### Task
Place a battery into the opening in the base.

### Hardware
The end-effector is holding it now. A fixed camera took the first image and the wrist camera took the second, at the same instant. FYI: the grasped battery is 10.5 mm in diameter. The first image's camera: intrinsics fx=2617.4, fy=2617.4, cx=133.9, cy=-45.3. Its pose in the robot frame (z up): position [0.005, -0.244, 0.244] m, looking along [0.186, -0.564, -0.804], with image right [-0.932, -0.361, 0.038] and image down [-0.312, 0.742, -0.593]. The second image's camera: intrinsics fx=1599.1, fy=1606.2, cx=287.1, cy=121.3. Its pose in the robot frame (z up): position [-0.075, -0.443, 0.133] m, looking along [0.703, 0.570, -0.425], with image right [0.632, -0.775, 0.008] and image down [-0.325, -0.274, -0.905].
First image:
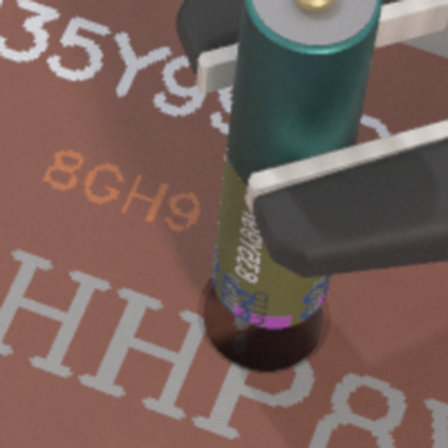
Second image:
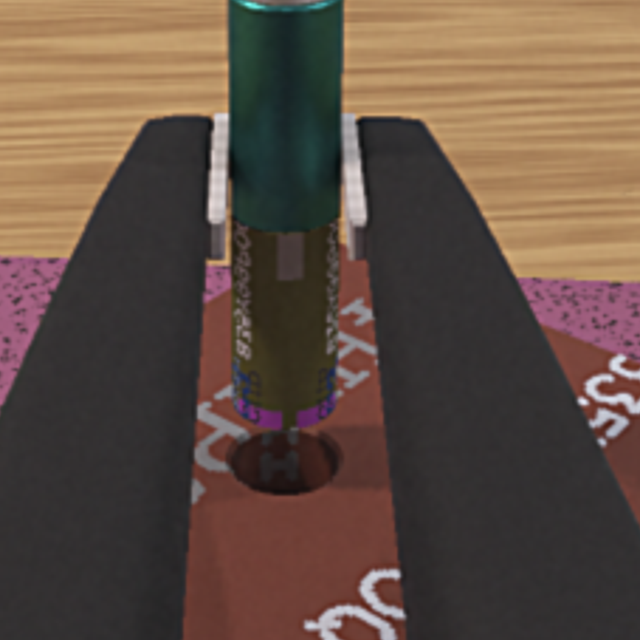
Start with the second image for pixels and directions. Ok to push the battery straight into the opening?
Yes. It's lined up and straight, so push it straight in.
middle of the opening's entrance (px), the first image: [263, 314]
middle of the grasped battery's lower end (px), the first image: [270, 277]
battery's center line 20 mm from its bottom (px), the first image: [288, 159]
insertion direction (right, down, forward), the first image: [-0.04, 0.59, 0.80]
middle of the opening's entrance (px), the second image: [284, 458]
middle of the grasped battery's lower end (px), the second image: [284, 401]
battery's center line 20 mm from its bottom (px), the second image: [285, 224]
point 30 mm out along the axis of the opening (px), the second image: [287, 196]
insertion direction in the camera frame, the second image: [-0.01, 0.91, 0.43]
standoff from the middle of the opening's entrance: 6.9 mm
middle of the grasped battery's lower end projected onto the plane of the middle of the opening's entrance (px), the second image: [284, 458]
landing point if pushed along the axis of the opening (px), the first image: [264, 315]
